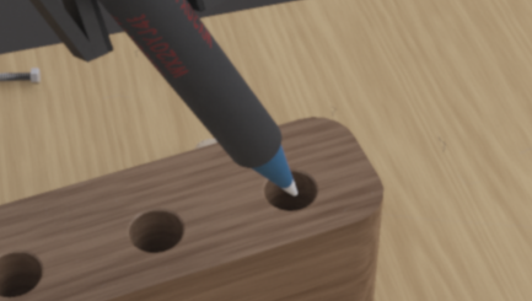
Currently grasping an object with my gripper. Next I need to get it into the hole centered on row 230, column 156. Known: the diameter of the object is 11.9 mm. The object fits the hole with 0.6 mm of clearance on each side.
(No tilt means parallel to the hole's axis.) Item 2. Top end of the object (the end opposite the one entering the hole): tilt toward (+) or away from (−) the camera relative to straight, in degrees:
13°
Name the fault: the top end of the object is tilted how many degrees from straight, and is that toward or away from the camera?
13 degrees toward the camera
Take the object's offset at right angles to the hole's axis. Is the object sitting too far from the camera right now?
No
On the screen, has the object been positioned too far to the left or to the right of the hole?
It has been positioned too far to the right.
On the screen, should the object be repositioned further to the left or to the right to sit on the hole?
It should be repositioned further to the left.
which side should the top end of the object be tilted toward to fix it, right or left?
right
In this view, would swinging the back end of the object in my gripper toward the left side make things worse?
Yes
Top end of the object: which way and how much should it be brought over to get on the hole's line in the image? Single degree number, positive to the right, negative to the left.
20°
